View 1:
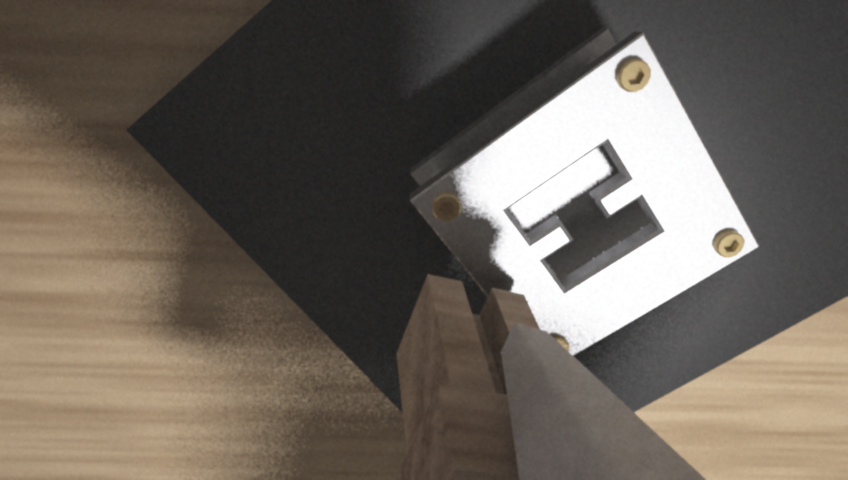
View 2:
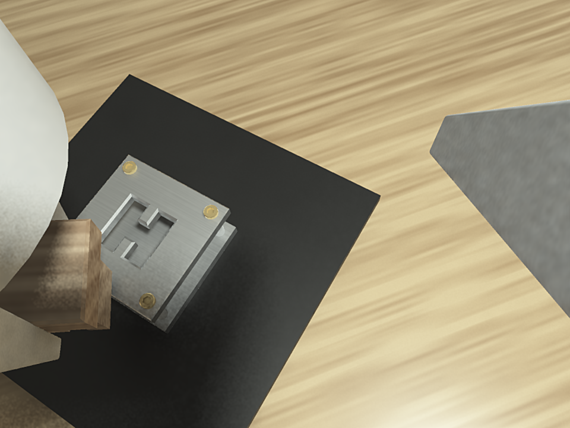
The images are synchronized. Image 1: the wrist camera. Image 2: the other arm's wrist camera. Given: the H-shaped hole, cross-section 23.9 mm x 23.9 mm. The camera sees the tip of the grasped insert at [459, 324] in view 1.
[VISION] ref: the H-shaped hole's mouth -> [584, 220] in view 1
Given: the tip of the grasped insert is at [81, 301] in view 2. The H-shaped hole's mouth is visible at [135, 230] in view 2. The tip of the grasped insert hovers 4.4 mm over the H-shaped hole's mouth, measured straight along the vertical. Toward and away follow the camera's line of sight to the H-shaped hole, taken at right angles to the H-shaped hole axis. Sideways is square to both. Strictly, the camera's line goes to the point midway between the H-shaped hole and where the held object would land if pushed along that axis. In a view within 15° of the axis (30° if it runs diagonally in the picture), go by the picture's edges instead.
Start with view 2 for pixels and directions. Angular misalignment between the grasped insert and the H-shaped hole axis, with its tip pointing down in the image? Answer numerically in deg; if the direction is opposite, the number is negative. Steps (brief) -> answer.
Tip at [81, 301]
50 mm back along its center line: [32, 271]
If it were straight, that would be at [10, 257]
The difference has a component of 14.4 px down in the image
At about 3.31 px/mm, that's 14.4 / 3.31 = 4.4 mm
Its tail end leans asin(4.4 / 50) = 5° that way, so its tip points up in the image
Final answer: -5
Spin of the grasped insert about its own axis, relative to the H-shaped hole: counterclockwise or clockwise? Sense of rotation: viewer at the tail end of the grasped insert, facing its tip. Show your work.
Across its tip, its midline runs from [79, 330] to [82, 272]
Matched to the H-shaped hole, that would run from [61, 326] to [99, 277]
So it's rolled about 35° counterclockwise
Final answer: counterclockwise
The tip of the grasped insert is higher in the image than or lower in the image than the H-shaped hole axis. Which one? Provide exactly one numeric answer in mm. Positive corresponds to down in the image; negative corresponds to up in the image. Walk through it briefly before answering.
Tip at [81, 301], H-shaped hole at [135, 230]
Gap along the axis ≈ 4.4 mm
Pushed straight in, it lands at [85, 304]
Its miss has a component of 74.1 px down in the image
Scale that way ≈ 2.37 px/mm
Offset = 74.1 / 2.37 = 31.3 mm
Final answer: 31.3
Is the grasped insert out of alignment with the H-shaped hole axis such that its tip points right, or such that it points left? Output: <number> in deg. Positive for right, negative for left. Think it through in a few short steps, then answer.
Tip at [81, 301]
50 mm back along its center line: [32, 271]
If it were straight, that would be at [10, 257]
The difference has a component of 23.8 px right
At about 3.29 px/mm, that's 23.8 / 3.29 = 7.2 mm
Its tail end leans asin(7.2 / 50) = 8° that way, so its tip points left
Final answer: -8
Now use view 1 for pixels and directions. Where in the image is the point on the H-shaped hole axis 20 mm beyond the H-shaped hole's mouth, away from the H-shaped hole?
[617, 261]
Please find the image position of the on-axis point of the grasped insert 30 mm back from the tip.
[488, 435]
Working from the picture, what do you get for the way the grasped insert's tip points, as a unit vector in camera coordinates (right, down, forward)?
[-0.12, -0.51, 0.85]
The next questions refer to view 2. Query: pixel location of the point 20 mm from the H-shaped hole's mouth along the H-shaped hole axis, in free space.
[118, 209]
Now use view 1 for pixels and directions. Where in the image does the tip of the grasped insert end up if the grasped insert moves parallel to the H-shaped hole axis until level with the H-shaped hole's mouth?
[457, 314]
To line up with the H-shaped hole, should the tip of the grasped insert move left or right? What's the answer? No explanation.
right
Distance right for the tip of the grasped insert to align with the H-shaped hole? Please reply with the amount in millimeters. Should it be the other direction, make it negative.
33.6
